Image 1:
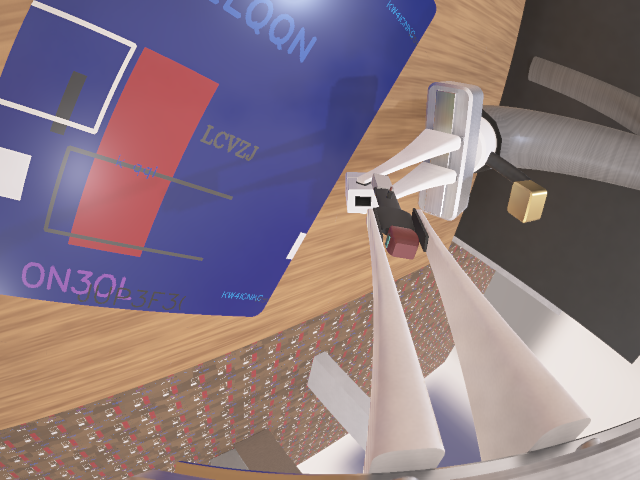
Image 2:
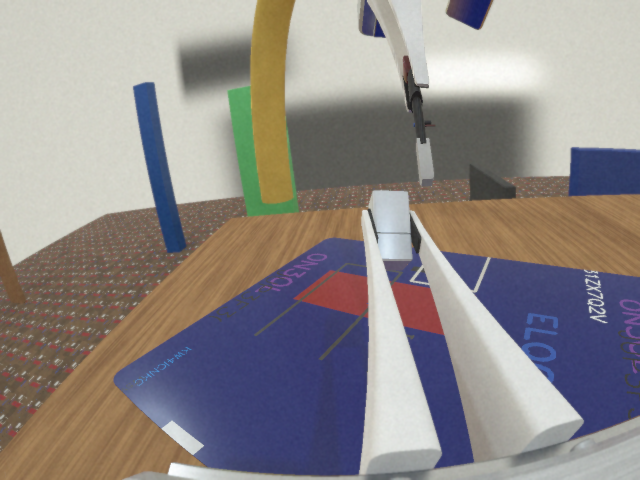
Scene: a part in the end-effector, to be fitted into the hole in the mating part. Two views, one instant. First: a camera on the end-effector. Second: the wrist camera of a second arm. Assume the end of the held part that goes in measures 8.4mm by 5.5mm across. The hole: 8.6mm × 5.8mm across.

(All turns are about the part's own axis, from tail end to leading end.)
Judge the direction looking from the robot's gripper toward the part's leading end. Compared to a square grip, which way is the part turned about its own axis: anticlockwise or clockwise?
clockwise
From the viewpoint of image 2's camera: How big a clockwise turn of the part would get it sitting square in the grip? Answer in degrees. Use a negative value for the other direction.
10
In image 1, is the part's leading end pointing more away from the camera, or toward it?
away
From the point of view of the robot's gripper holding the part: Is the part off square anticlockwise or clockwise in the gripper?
clockwise
